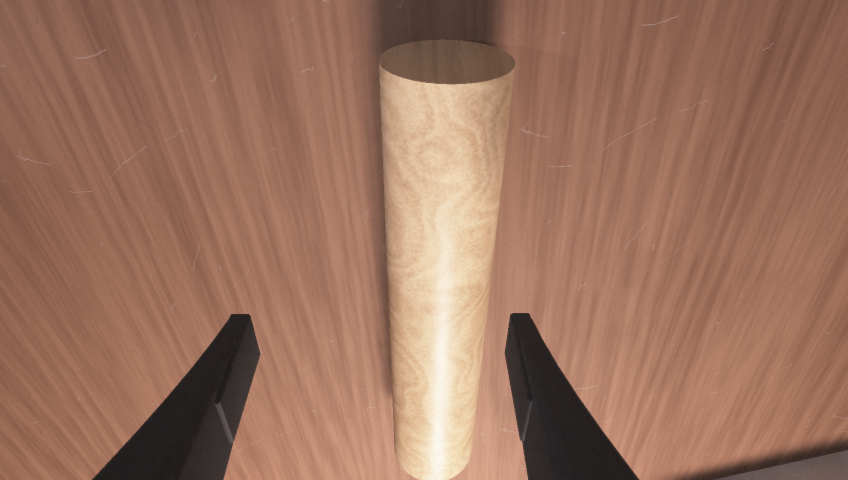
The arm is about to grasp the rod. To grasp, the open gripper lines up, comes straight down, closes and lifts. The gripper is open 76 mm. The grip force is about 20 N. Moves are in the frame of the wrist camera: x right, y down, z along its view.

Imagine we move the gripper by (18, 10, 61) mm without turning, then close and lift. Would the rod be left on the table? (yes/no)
no
